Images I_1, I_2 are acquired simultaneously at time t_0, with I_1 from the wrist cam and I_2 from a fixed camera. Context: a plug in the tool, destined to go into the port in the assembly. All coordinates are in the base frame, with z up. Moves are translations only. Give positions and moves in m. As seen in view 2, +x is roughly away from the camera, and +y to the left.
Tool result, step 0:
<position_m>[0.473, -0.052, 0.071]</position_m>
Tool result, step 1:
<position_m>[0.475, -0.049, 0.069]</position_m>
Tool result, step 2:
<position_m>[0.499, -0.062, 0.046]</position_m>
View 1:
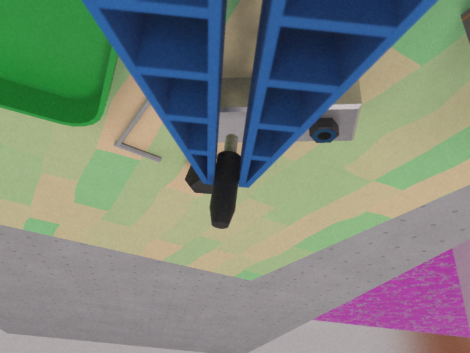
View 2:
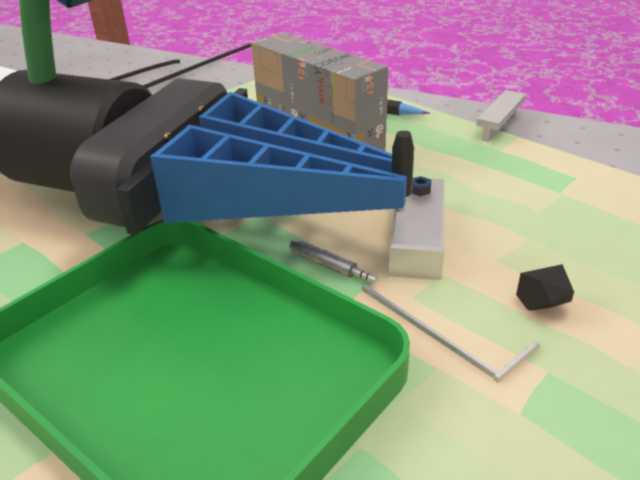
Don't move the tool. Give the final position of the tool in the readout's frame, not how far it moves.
[0.499, -0.062, 0.046]
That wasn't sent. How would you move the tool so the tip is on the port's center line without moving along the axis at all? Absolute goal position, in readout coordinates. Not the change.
[0.539, -0.071, 0.046]
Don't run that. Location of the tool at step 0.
[0.473, -0.052, 0.071]
